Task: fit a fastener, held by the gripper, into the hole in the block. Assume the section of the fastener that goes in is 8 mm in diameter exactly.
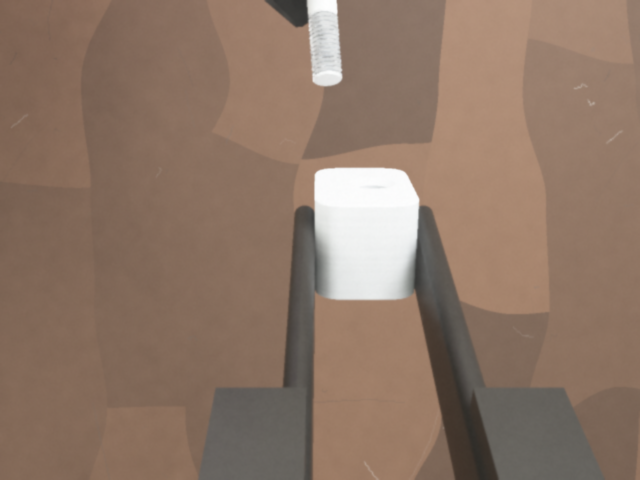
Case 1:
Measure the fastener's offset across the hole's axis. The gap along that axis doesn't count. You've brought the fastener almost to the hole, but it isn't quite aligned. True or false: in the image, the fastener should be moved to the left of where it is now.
False
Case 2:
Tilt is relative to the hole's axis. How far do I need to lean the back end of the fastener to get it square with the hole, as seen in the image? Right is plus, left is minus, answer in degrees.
5°
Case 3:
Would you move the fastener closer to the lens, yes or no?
No
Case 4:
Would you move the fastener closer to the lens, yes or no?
No
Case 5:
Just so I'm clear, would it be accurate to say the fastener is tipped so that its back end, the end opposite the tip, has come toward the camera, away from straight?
No
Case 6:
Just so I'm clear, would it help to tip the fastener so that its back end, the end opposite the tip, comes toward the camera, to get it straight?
Yes
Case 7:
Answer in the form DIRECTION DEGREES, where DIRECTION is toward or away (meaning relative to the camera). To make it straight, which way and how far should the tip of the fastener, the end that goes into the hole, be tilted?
away 31
